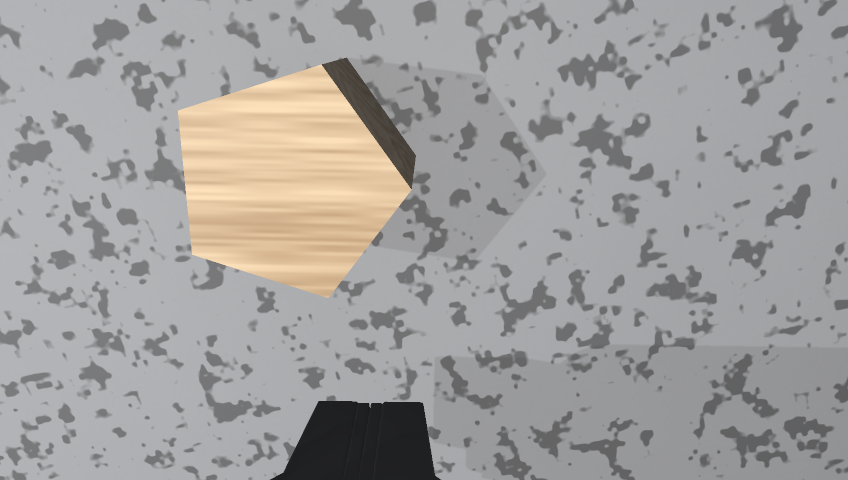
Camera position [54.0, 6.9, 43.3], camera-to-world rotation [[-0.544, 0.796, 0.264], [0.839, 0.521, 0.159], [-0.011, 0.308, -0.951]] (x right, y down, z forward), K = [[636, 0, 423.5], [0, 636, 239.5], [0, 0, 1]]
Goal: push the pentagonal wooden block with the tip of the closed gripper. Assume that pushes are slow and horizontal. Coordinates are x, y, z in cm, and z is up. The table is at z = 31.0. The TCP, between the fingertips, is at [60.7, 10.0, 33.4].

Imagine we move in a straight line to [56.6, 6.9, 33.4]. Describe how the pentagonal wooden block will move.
It slides, and turns counterclockwise by about 30° (seen from above).
